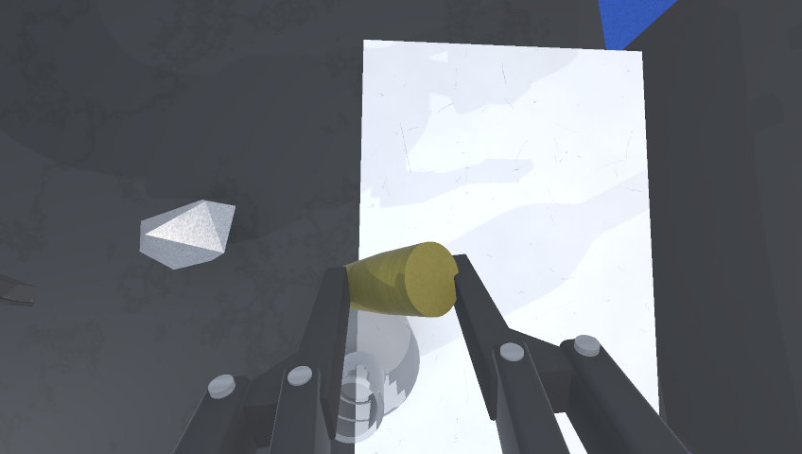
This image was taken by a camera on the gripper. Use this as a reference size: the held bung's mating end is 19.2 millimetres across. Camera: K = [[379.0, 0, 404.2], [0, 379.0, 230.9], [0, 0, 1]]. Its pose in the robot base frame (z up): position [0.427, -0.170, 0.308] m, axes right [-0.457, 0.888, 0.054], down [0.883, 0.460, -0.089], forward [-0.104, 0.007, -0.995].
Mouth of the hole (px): (351, 409)
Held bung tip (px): (352, 286)
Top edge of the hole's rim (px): (351, 382)
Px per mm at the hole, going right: 2.6
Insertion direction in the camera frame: [-0.05, 0.09, 0.99]
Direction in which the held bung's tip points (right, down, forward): [-0.63, 0.16, 0.76]
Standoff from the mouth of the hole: 17 mm
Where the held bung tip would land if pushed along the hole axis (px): (355, 283)
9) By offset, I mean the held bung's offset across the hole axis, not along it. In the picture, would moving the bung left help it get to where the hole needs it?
Yes
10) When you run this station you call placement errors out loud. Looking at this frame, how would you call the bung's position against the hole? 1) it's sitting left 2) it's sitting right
2
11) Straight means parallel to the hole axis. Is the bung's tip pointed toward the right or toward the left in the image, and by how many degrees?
Toward the left, 36°
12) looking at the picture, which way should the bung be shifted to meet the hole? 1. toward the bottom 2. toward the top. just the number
1
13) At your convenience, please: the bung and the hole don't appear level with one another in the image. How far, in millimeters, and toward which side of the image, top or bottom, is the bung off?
Toward the top, 48 mm
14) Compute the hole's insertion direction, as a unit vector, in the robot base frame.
[0.00, 0.00, -1.00]
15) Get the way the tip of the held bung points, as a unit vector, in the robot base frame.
[0.35, -0.49, -0.80]
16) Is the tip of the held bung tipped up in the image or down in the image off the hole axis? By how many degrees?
5° down
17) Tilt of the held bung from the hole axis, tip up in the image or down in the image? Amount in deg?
5° down
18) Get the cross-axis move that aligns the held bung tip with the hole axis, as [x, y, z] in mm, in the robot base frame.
[43.0, 21.0, 0.0]
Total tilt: 37°
